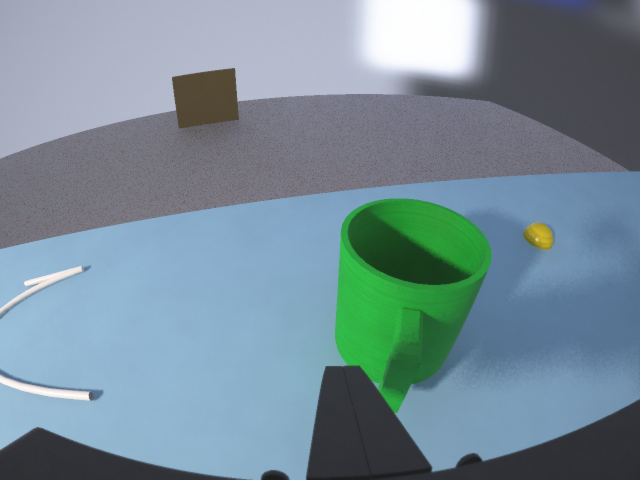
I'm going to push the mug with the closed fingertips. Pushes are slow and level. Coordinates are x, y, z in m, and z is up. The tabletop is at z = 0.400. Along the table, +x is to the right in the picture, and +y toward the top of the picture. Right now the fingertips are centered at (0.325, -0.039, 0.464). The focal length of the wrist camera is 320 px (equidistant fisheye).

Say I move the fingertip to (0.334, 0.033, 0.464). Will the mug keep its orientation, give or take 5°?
No
